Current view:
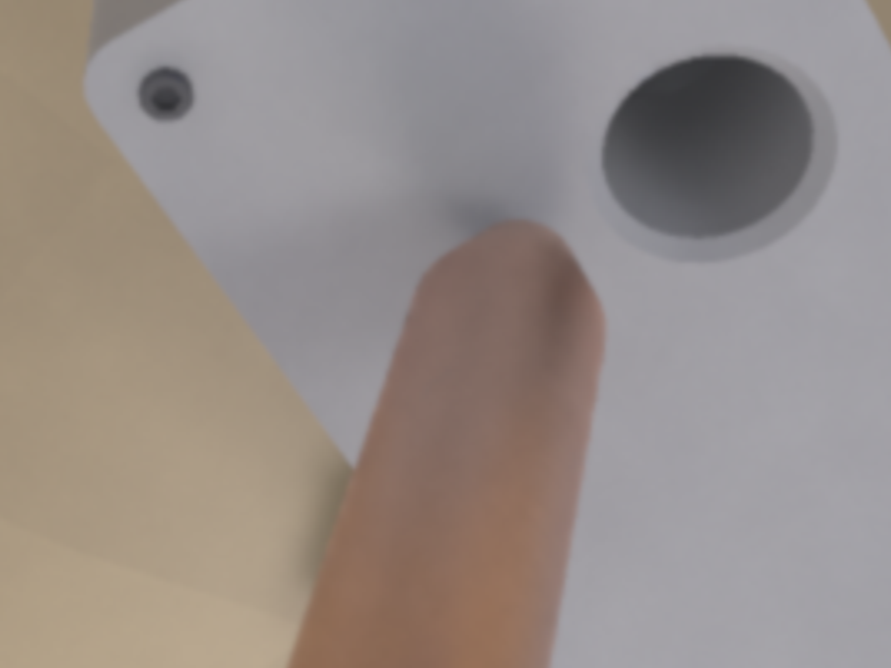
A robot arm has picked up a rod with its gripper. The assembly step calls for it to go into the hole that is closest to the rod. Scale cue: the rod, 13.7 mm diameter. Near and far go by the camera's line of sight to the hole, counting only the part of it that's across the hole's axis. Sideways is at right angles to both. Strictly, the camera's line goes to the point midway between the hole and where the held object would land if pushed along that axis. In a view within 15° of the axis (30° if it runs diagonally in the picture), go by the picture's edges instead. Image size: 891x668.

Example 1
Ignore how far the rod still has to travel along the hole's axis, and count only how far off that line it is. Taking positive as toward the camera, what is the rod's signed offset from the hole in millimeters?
-1.6 mm
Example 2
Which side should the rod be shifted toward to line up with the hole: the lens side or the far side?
the lens side
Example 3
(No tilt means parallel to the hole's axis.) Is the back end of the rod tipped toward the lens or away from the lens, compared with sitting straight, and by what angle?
Toward the lens, 7°
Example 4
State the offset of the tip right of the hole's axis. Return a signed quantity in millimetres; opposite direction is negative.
-15.5
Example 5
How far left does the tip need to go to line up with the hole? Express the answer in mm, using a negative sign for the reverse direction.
-15.5
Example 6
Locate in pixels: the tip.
(522, 266)
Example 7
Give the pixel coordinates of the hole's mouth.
(711, 157)
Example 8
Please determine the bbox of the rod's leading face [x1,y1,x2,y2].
[468, 219, 576, 313]
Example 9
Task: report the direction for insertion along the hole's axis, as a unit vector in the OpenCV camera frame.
[0.02, -0.44, 0.90]
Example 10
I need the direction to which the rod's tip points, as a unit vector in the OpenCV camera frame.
[0.28, -0.41, 0.87]
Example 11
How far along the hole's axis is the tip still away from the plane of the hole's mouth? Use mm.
3.4 mm
